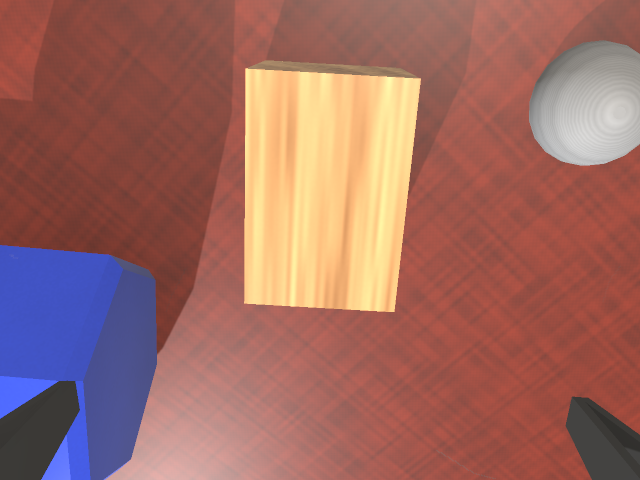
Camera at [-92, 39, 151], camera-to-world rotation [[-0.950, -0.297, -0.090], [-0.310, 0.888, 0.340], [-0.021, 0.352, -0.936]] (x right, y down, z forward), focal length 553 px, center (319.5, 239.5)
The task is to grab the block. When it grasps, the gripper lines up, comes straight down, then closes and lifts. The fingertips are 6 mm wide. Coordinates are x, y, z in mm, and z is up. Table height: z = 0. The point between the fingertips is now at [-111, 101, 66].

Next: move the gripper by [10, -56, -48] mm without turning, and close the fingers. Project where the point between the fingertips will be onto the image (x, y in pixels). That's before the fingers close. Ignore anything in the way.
[360, 72]

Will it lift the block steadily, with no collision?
Yes.

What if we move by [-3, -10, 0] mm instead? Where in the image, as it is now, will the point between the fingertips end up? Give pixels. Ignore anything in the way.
[355, 363]

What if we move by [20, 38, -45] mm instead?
[214, 388]

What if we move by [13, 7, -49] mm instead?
[272, 295]

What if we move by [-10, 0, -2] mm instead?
[371, 409]

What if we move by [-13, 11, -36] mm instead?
[359, 361]
